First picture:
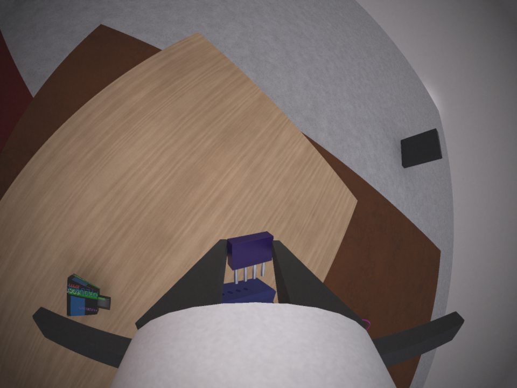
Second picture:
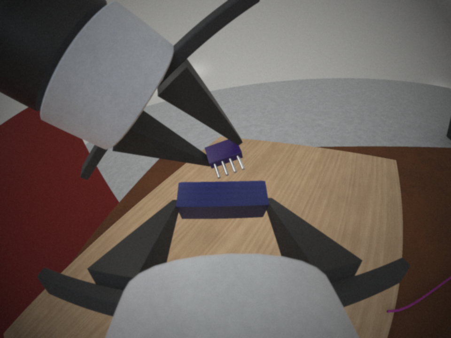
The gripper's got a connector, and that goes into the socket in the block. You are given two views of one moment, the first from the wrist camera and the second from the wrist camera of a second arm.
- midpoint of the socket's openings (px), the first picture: (234, 291)
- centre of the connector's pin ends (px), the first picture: (249, 279)
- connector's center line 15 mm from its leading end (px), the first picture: (250, 254)
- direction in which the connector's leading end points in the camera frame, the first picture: [-0.04, 0.96, 0.26]
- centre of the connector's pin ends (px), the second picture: (231, 173)
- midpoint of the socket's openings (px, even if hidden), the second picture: (221, 187)
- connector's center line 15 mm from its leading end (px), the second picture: (224, 155)
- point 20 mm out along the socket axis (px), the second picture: (220, 160)
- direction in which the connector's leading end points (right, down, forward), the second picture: [0.28, 0.78, -0.57]
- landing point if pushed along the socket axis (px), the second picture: (232, 184)
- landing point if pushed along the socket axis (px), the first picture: (246, 291)

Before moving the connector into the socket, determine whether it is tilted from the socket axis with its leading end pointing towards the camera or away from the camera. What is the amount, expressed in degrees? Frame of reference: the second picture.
1 degree away

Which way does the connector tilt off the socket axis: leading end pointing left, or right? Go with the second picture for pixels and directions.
right

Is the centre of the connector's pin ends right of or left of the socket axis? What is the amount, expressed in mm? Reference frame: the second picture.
6 mm right

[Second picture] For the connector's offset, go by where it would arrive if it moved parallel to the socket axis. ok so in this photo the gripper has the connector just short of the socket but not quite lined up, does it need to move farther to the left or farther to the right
farther to the left

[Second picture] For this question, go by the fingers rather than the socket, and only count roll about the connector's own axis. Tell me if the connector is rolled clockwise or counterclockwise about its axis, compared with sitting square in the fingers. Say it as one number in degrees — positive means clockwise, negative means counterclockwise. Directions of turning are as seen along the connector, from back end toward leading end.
-27

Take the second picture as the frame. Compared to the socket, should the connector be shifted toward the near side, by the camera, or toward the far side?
Toward the far side, 2 mm.

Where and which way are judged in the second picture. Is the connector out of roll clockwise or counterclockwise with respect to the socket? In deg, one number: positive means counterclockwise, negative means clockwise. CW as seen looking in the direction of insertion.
-12

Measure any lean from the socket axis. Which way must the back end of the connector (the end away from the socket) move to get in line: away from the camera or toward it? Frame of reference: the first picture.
Away from the camera

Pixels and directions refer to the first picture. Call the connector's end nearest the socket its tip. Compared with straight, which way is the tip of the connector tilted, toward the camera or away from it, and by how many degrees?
Away from the camera, 10°
